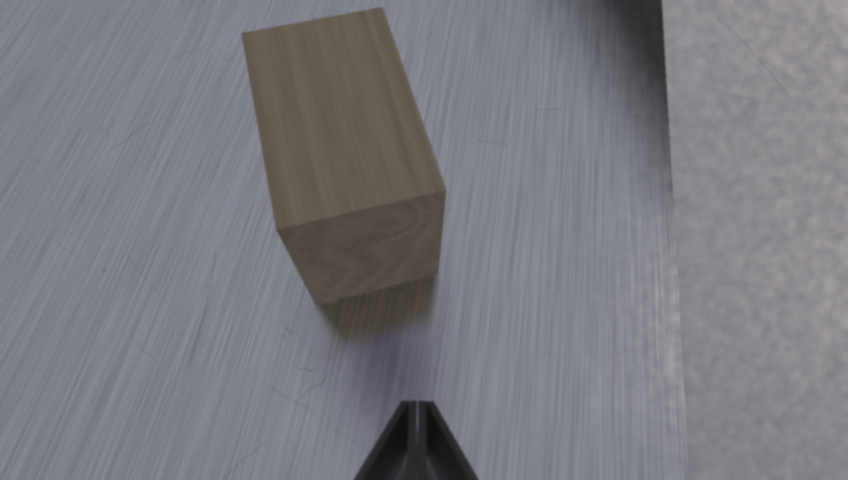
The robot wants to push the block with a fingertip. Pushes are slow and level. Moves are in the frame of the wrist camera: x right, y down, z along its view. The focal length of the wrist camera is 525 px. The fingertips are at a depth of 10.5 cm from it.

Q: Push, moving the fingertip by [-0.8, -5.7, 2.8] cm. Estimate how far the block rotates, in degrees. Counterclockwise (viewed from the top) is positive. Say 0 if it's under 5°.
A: 14

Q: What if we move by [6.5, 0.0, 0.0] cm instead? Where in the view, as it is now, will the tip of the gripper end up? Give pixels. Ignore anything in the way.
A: [744, 425]

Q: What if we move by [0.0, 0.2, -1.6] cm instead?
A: [416, 470]

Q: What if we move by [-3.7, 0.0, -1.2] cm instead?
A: [208, 450]

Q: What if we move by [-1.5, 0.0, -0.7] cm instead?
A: [338, 439]

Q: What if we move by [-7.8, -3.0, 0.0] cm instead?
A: [25, 275]
